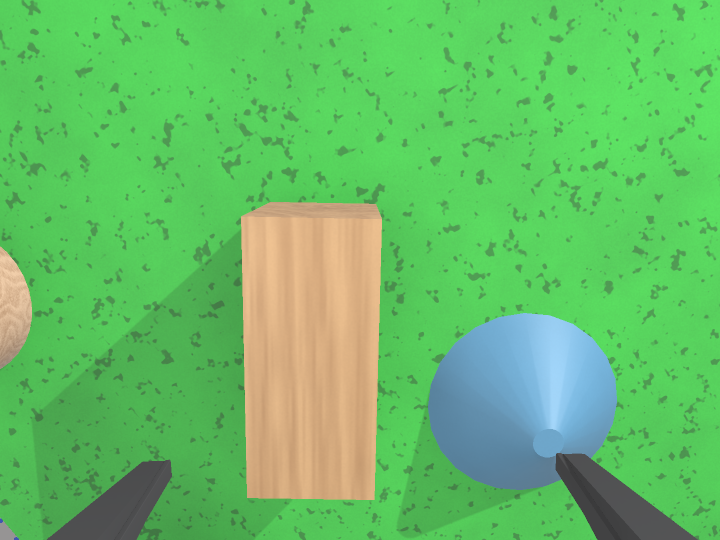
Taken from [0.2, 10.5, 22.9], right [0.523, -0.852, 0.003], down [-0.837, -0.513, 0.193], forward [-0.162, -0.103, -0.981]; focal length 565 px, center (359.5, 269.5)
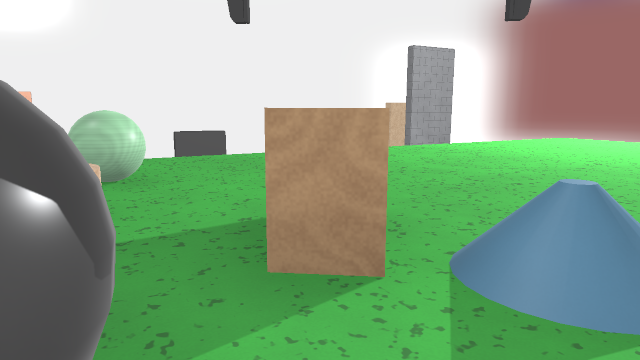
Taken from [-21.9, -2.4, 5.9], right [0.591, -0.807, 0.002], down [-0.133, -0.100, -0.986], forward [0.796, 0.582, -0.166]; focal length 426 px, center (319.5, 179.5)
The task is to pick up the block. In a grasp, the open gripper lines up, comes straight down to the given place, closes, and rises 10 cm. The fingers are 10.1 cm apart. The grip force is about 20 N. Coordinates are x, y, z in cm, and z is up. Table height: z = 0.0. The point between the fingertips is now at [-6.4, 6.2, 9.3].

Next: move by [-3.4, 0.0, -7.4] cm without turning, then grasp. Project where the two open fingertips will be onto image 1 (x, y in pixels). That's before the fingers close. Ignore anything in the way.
[192, 434] and [444, 430]

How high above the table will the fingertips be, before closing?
1.9 cm

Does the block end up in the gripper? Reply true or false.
true
